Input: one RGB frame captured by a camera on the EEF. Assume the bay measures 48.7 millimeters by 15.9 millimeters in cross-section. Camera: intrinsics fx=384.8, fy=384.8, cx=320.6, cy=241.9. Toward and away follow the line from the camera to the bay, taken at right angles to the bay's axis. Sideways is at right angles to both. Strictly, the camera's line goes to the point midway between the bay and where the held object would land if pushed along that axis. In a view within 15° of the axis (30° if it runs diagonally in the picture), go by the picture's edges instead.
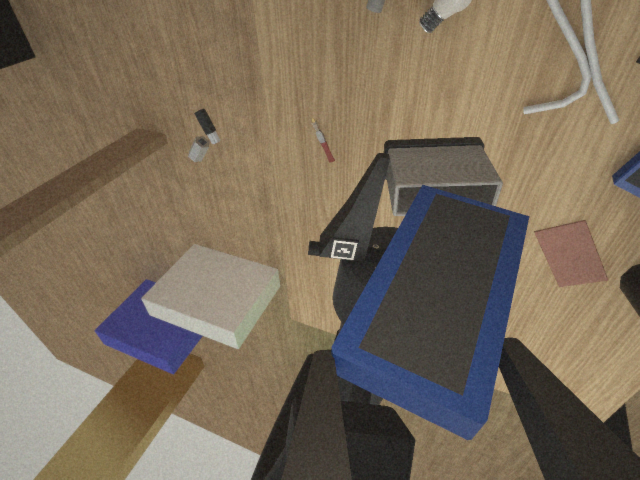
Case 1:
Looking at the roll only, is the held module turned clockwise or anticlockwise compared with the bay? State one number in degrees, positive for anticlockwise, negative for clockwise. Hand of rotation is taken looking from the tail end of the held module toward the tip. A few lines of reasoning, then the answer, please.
Across its tip, its midline runs from (422, 196) to (520, 226)
Matched to the bay, that would run from (421, 199) to (521, 223)
So it's rolled about 5° clockwise
=> -5
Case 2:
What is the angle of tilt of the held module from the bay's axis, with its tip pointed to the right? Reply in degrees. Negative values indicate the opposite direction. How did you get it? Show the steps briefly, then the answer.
Tip at (469, 211)
50 mm back along its center line: (441, 284)
If it were straight, that would be at (503, 292)
The difference has a component of 55.0 px to the left
At about 2.76 px/mm, that's 55.0 / 2.76 = 19.9 mm
Its tail end leans asin(19.9 / 50) = 23° that way, so its tip points to the right
=> 23
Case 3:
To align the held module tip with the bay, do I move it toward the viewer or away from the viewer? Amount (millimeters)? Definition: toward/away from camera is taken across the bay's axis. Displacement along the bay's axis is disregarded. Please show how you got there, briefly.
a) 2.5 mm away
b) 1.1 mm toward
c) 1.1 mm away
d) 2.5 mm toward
Tip at (469, 211), bay at (446, 200)
Gap along the axis ≈ 17.1 mm
Pushed straight in, it lands at (460, 190)
Its miss has a component of 3.8 px toward the viewer
Scale that way ≈ 1.53 px/mm
Offset = 3.8 / 1.53 = 2.5 mm
=> a
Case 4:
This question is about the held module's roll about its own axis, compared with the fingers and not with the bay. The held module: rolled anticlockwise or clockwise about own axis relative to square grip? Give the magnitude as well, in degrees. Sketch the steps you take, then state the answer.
Across its tip, its midline runs from (422, 196) to (520, 226)
Square in the fingers, that would run from (422, 196) to (520, 226)
So it's rolled about 0°
=> 0°
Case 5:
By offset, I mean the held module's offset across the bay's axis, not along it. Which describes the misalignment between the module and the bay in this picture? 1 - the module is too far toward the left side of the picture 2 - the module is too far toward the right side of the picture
2
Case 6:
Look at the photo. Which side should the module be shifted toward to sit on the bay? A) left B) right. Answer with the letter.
A
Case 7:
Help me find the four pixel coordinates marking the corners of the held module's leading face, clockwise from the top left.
(425, 186), (525, 215), (515, 236), (420, 206)
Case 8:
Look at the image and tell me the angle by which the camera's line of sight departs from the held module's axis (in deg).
37°
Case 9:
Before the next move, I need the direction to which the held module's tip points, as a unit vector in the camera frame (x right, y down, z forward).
[0.46, -0.62, 0.63]
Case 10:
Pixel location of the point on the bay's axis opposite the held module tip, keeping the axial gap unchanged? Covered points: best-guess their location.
(453, 220)
